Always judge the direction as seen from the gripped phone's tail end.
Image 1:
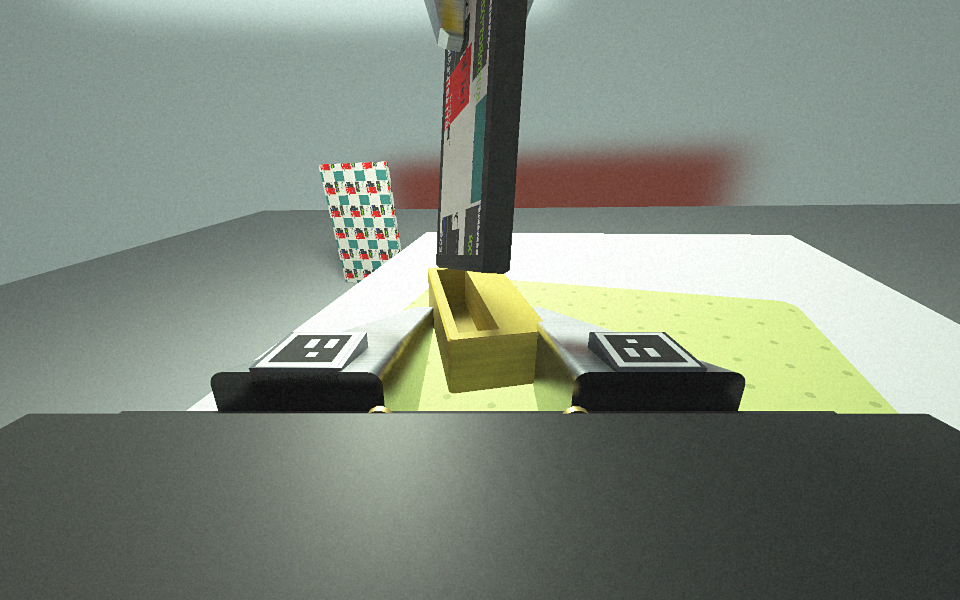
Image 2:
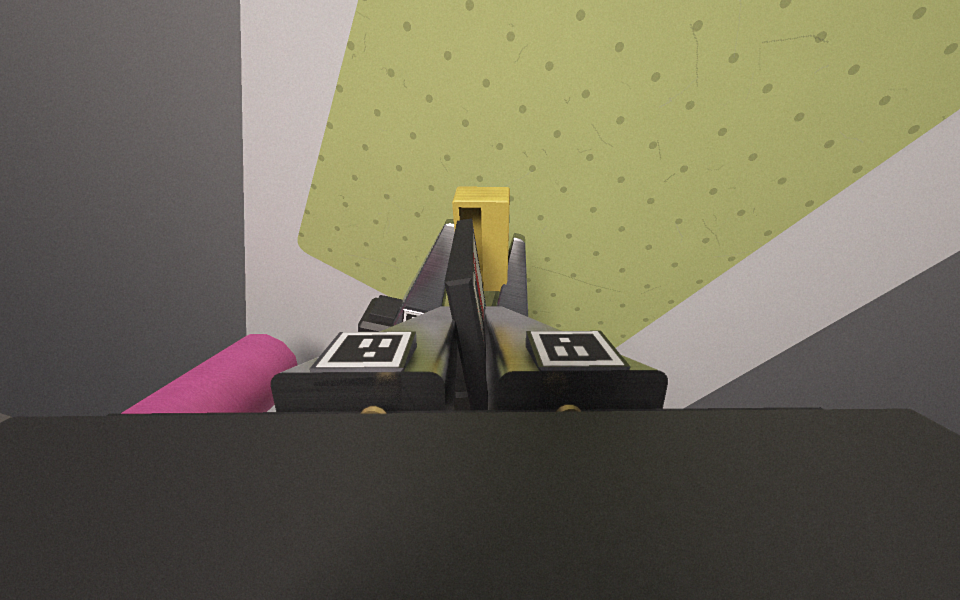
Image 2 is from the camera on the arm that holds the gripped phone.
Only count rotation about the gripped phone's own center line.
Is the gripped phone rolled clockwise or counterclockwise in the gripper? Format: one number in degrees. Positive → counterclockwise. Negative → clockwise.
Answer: +9.2
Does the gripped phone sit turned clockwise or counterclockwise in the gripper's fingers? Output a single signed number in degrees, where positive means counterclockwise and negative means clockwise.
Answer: +9.2
